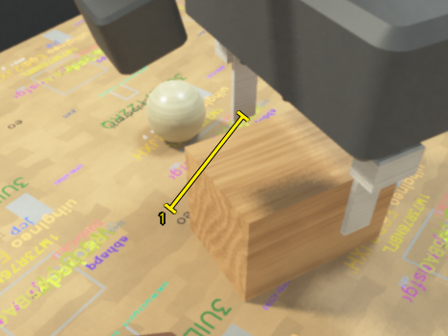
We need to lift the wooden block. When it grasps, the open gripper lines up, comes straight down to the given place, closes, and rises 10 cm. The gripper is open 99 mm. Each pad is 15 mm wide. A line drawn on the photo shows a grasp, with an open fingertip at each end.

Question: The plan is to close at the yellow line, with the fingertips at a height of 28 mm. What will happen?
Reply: It slips out as the fingers close.
